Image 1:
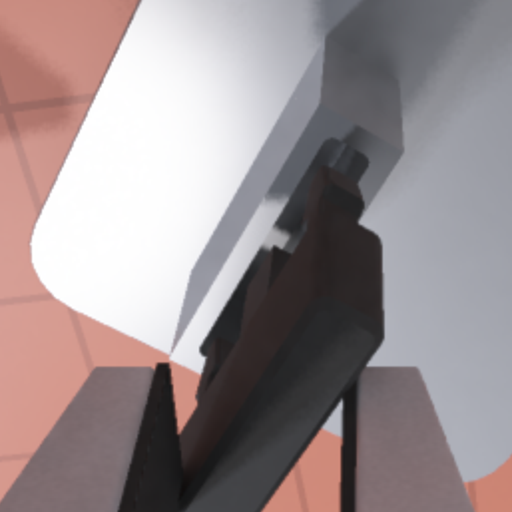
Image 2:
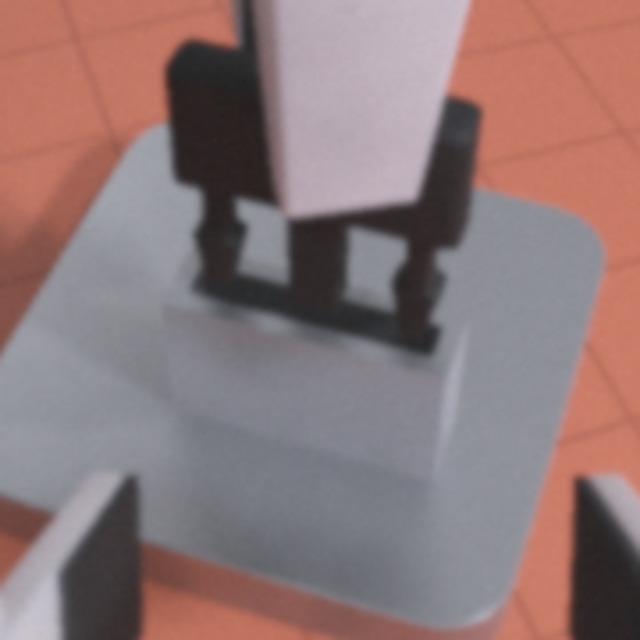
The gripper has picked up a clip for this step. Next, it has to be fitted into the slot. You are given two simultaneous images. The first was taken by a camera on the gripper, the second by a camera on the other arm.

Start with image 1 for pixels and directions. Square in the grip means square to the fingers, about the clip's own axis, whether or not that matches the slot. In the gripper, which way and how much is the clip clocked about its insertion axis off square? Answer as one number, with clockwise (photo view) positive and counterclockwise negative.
31°
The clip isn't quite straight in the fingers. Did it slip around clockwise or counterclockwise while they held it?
It slipped around clockwise, 31 degrees.
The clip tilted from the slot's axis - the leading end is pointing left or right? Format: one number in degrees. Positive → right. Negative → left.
0
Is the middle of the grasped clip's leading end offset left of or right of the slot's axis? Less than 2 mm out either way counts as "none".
none
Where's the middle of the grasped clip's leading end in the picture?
x=279, y=273
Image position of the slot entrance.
x=279, y=261
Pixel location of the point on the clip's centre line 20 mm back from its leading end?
x=269, y=353
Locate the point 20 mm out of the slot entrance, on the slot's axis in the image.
x=269, y=339
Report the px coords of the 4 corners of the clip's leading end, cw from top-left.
x=322, y=162, x=360, y=184, x=240, y=372, x=205, y=355
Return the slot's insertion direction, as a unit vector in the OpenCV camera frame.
[0.00, -0.61, 0.79]
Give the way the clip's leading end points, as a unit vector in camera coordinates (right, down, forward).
[0.00, -0.61, 0.79]
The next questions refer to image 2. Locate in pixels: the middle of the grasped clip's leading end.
x=317, y=296
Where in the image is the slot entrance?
x=314, y=308
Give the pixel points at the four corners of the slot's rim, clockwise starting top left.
x=203, y=262, x=445, y=325, x=432, y=358, x=186, y=293
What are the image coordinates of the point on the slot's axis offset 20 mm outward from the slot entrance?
x=315, y=213
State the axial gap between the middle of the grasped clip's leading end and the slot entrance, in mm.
2.5
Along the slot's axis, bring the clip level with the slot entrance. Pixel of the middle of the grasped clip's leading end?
x=317, y=307
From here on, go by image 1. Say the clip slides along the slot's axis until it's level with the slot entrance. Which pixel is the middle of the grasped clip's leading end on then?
x=280, y=264
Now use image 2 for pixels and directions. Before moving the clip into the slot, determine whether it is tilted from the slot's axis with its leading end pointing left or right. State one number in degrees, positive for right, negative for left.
0
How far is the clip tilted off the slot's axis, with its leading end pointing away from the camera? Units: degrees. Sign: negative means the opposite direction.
0
